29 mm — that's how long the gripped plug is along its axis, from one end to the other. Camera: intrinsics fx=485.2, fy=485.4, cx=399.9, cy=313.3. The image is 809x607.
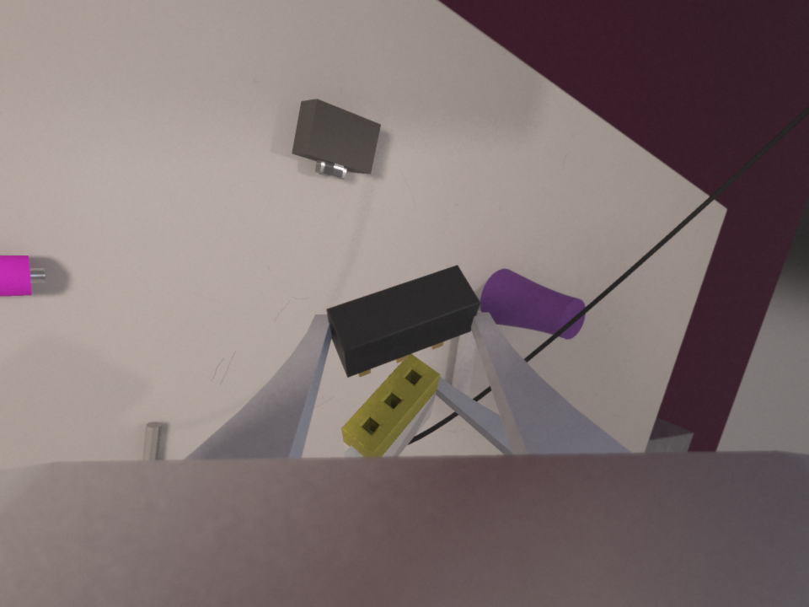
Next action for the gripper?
Tilt the gripped plug's back end 2° to the far side, pivoting on its leading end. Turn it 28° counterclockwise, as seen from its back end. Shift the gripped plug 1 mm left and 2 mm to the near side. Then slide it straight in.
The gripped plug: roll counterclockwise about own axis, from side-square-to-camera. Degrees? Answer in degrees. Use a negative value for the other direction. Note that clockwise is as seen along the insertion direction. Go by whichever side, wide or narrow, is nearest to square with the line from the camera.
28
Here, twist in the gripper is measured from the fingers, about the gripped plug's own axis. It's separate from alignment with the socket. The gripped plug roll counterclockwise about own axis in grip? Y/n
yes
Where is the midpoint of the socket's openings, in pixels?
[392, 400]
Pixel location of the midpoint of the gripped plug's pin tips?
[399, 356]
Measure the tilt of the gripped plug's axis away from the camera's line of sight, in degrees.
26°
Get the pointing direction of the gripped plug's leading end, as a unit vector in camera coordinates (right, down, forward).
[-0.04, 0.51, 0.86]
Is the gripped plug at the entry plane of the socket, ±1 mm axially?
no
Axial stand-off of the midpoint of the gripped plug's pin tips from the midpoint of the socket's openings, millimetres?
30 mm
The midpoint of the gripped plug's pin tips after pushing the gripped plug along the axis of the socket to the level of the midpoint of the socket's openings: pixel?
[396, 396]
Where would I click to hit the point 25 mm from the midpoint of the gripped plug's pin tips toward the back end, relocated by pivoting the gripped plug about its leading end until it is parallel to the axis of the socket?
[403, 310]
